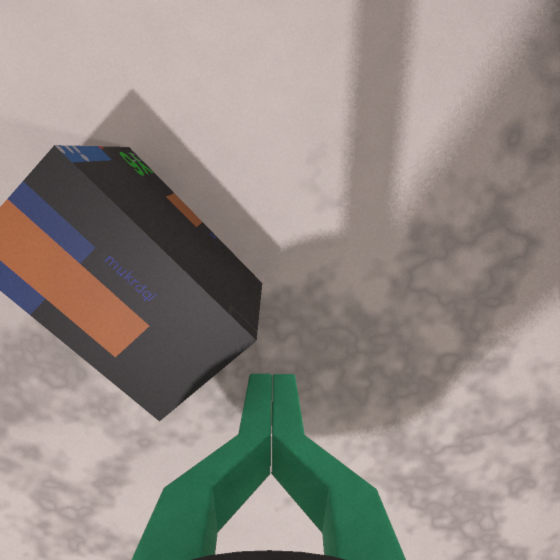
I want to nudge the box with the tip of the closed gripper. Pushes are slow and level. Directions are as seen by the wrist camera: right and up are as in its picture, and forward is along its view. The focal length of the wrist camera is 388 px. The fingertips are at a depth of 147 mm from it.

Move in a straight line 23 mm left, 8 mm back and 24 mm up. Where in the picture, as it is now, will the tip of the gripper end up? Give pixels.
(207, 334)

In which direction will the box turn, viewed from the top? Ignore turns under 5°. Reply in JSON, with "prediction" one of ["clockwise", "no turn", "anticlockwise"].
{"prediction": "no turn"}
